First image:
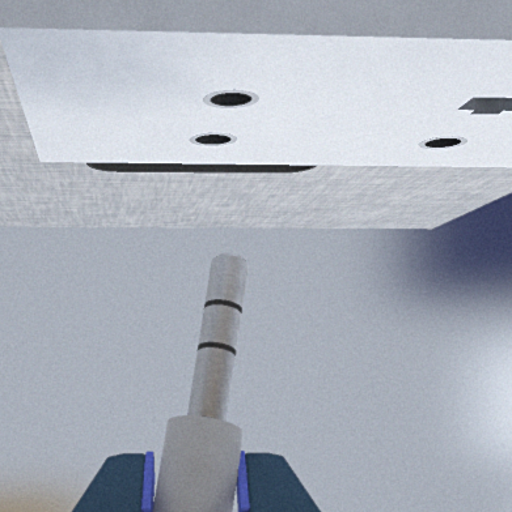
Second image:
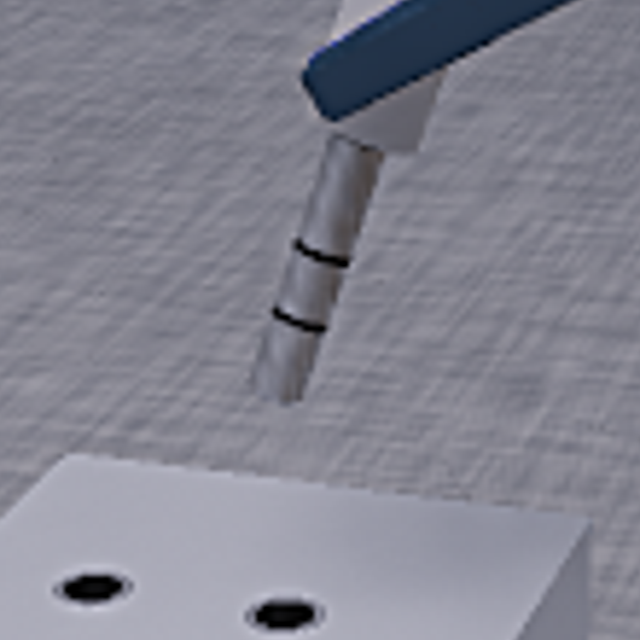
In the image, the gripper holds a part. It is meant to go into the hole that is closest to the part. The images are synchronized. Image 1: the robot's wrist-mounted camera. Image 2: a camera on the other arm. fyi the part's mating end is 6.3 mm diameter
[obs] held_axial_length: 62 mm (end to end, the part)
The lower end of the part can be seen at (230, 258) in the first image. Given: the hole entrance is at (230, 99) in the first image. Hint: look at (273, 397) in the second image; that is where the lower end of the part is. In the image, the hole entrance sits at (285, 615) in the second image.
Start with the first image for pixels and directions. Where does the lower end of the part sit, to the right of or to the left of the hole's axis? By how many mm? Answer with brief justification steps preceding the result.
Tip at (230, 258), hole at (230, 99)
Gap along the axis ≈ 26.4 mm
Pushed straight in, it lands at (230, 99)
Its miss has a component of 0.8 px left
Scale that way ≈ 6.0 px/mm
Offset = 0.8 / 6.0 = 0.1 mm
=> 0.1 mm left

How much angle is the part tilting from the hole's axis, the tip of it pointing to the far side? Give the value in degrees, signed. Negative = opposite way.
19

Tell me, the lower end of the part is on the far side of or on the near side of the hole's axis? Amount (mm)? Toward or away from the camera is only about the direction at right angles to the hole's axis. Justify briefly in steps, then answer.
The first image: tip at (230, 258), hole at (230, 99)
The second image: tip at (273, 397), hole at (285, 615)
Let g be the gap along the axis, d the offset away from the first image's camera, and s the offset to the right in the first image
s ≈ -0.1 mm
In the first image it looks 25.2 mm out along the axis: 0.95 g + 0.3 d = 25.2
In the second image it looks -0.2 mm across the axis (right is positive): -0.97 d - 0.23 s = -0.2
Solving: g = 26.5 mm, d = 0.2 mm
=> 0.2 mm to the far side

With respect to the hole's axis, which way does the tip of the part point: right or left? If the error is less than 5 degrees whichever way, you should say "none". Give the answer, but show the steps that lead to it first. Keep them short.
Tip at (230, 258)
30 mm back along its center line: (205, 427)
If it were straight, that would be at (231, 435)
The difference has a component of 25.3 px left
At about 6.04 px/mm, that's 25.3 / 6.04 = 4.2 mm
Its tail end leans asin(4.2 / 30) = 8° that way, so its tip points right
=> Right
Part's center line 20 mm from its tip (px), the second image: (331, 222)
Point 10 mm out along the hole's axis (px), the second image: (281, 535)
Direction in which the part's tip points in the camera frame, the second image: [-0.32, 0.81, 0.48]
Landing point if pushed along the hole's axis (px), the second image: (283, 614)

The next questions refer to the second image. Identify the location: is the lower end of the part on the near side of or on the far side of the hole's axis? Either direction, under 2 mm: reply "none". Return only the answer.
none
